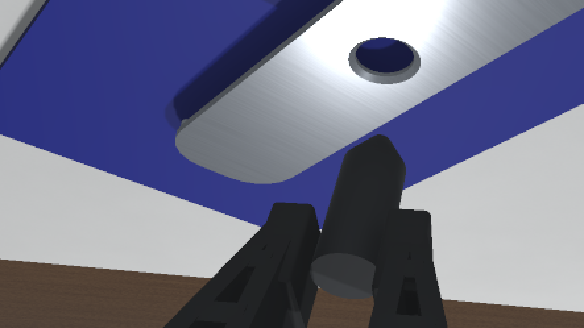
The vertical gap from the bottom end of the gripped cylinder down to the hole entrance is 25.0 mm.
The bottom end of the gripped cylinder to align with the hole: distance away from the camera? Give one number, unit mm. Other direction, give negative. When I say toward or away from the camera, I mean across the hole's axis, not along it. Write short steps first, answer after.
Leading end at x=380, y=142, hole at x=384, y=61
Gap along the axis ≈ 25.0 mm
Pushed straight in, it lands at x=384, y=52
Its miss has a component of 9.1 px towards the camera
Scale that way ≈ 2.78 px/mm
Offset = 9.1 / 2.78 = 3.3 mm
Answer: 3.3
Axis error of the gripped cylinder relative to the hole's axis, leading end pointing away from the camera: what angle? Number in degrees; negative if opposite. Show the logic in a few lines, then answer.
If it were straight, the gripped cylinder would be seen about 57° from end-on
It's seen about 42° from end-on
Its tail end leans 57 - 42 = 15° towards the camera, so its leading end points away from the camera
Answer: 15
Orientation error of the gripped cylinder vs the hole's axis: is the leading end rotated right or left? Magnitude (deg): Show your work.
Leading end at x=380, y=142
30 mm back along its center line: x=353, y=250
If it were straight, that would be at x=375, y=273
The difference has a component of 22.0 px left
At about 5.37 px/mm, that's 22.0 / 5.37 = 4.1 mm
Its tail end leans asin(4.1 / 30) = 8° that way, so its leading end points right
Answer: 8 degrees right
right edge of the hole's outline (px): x=414, y=63
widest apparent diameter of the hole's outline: 59 px
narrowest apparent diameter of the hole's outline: 38 px
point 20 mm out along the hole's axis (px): x=381, y=131
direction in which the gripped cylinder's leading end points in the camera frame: [0.10, -0.70, 0.70]
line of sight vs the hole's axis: 50 degrees
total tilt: 17 degrees
